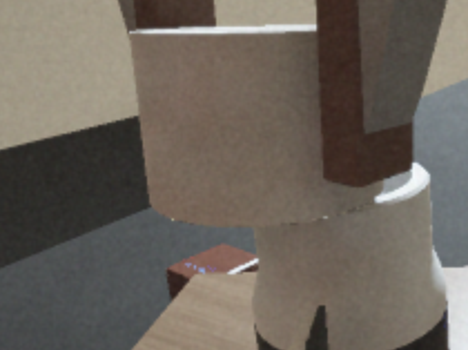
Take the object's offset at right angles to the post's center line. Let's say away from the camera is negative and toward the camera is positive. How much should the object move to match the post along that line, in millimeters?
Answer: -15.5 mm
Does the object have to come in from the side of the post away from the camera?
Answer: No
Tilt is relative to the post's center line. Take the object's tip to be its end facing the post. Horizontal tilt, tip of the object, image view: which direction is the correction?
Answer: Right
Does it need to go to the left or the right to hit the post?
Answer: right
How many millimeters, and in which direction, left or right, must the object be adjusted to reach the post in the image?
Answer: 14.8 mm, right
